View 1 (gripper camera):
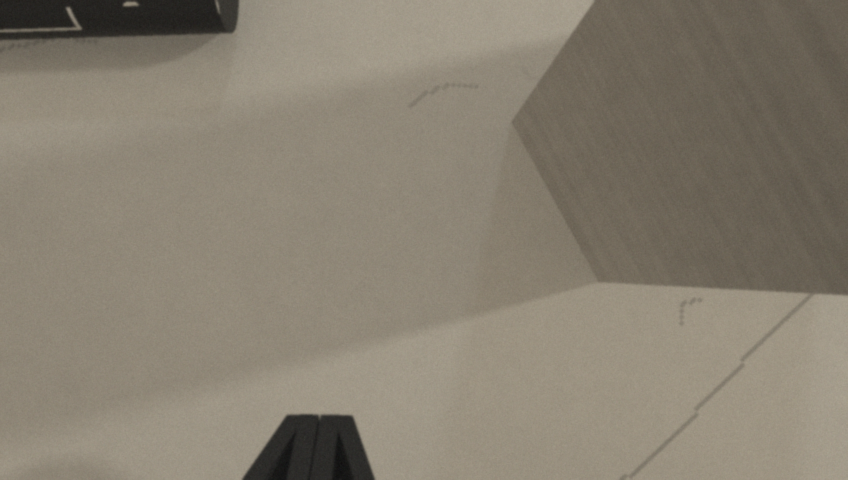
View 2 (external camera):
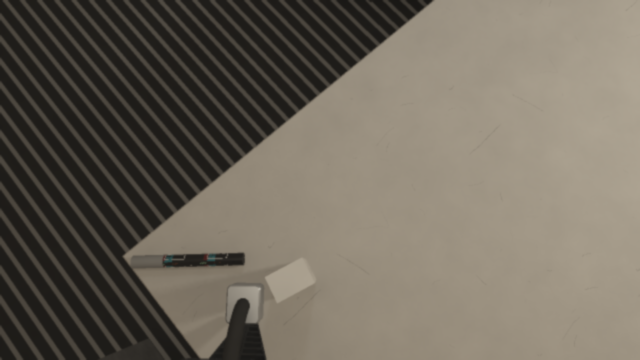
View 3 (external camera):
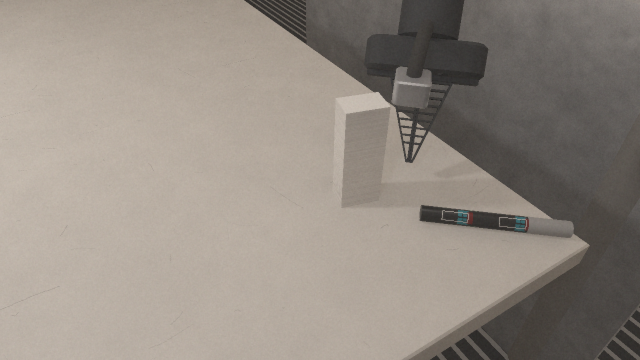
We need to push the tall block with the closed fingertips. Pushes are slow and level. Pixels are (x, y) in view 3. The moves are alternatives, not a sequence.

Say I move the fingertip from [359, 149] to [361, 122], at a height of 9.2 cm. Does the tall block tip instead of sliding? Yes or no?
Yes

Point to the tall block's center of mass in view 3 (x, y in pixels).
[358, 152]

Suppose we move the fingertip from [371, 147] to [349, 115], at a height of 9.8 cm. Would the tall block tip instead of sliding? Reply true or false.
true
